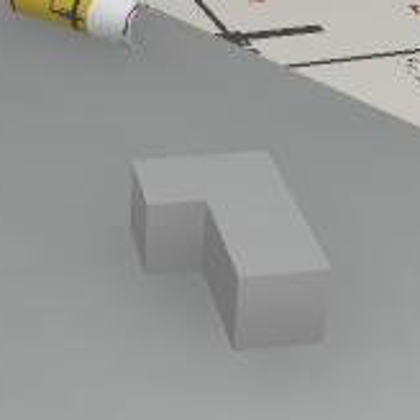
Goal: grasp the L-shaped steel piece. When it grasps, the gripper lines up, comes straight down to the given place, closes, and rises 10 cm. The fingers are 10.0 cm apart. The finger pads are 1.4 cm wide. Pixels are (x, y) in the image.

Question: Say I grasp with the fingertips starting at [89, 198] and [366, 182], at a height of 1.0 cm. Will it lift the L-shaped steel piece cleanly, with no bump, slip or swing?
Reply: No
